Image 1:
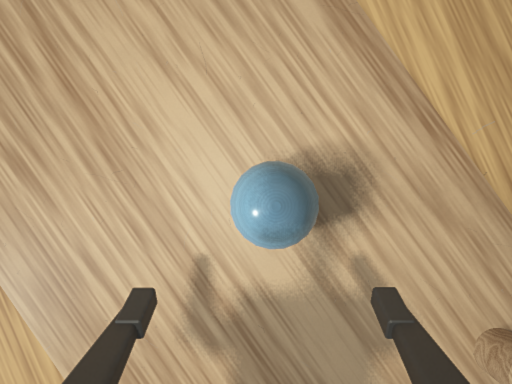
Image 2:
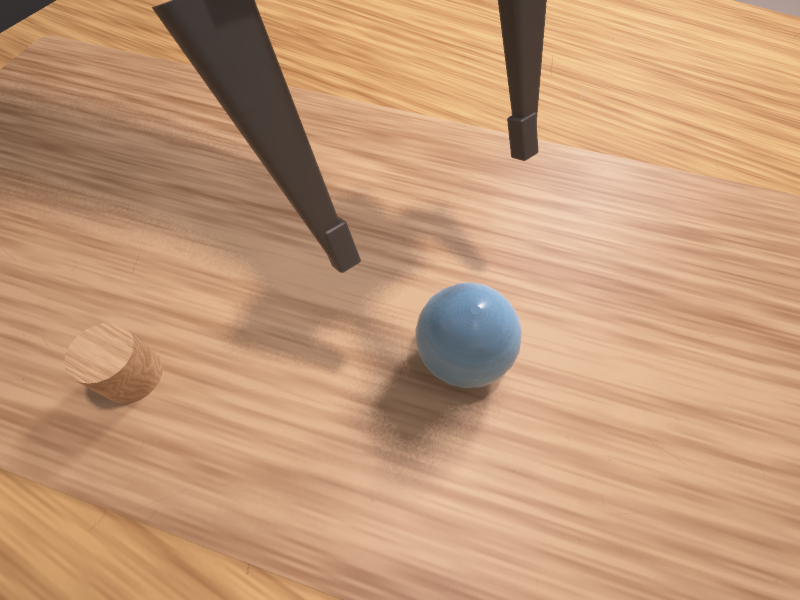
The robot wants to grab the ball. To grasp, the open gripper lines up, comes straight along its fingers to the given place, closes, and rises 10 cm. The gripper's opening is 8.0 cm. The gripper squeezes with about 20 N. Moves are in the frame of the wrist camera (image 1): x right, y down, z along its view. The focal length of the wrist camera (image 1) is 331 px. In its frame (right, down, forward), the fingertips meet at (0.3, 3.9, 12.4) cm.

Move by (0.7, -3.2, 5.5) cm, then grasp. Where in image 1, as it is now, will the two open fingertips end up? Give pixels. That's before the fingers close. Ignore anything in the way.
(199, 204) and (347, 202)

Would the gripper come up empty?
No

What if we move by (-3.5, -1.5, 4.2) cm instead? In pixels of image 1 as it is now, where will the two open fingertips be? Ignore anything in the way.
(111, 239) and (270, 238)

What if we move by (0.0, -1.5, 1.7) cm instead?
(168, 248) and (356, 247)

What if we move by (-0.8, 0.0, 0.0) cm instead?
(134, 295) and (348, 294)

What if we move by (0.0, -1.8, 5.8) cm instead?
(188, 229) and (333, 229)
